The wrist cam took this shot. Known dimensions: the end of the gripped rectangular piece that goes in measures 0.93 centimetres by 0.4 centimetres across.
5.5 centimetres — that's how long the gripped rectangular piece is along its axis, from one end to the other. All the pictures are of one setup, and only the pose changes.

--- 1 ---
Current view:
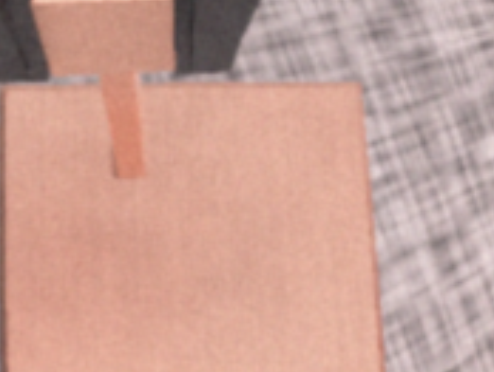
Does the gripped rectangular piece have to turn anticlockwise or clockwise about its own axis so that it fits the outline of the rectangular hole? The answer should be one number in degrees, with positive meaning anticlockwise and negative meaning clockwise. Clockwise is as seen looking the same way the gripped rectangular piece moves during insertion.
0
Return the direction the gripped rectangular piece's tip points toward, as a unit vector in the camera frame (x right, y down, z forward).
[-0.04, 0.35, 0.94]

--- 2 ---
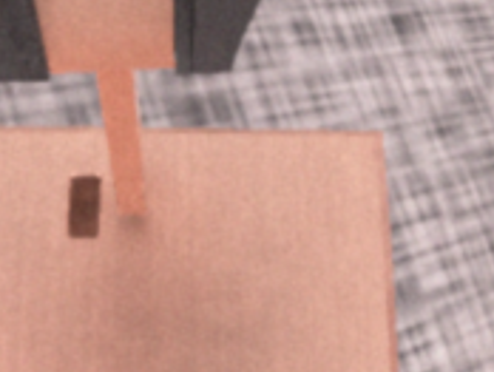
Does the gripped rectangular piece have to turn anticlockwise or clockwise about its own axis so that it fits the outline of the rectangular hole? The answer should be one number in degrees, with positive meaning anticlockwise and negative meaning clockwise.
-3
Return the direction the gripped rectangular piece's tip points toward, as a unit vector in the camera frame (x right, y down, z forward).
[-0.03, 0.49, 0.87]

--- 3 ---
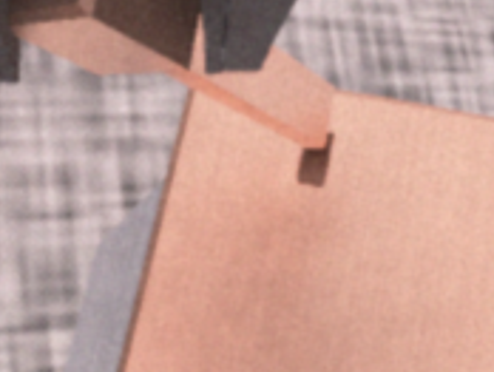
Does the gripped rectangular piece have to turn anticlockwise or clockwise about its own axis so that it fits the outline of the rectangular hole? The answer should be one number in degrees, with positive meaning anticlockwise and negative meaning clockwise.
1
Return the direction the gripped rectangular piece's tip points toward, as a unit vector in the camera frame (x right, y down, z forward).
[0.56, 0.24, 0.80]
